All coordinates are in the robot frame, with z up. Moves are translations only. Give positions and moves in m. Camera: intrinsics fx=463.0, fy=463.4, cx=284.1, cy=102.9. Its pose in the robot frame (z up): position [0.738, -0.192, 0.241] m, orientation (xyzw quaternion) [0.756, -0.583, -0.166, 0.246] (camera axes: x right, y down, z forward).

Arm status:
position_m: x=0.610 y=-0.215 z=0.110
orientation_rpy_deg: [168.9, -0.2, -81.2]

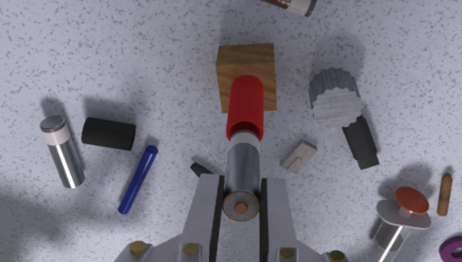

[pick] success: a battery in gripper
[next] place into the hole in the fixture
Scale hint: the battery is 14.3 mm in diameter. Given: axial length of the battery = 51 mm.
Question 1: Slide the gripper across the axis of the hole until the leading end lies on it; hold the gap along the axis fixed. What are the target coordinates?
x=0.610 y=-0.215 z=0.110

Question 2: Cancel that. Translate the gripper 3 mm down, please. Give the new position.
x=0.610 y=-0.215 z=0.107
